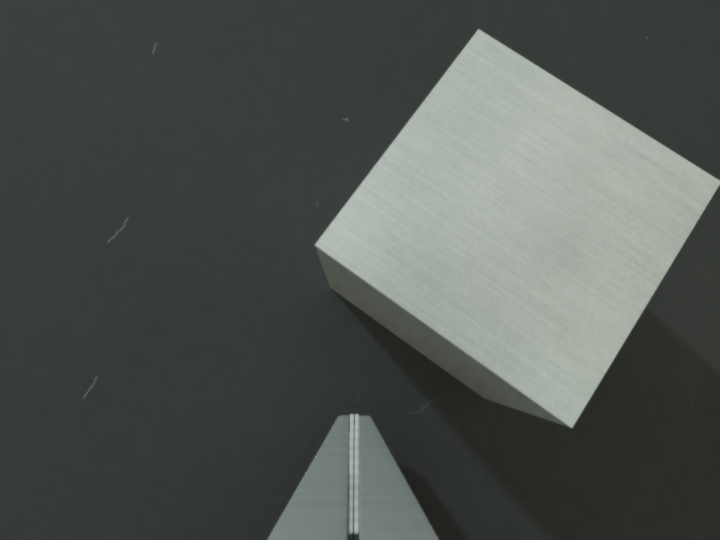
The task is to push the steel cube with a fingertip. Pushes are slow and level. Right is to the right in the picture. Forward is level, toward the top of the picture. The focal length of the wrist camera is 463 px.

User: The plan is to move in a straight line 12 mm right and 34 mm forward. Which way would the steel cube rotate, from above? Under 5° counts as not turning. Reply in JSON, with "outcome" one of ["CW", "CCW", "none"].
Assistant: {"outcome": "CW"}

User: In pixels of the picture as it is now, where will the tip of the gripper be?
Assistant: (397, 289)

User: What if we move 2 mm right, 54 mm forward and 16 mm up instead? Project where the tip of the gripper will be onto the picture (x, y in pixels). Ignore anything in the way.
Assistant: (363, 196)
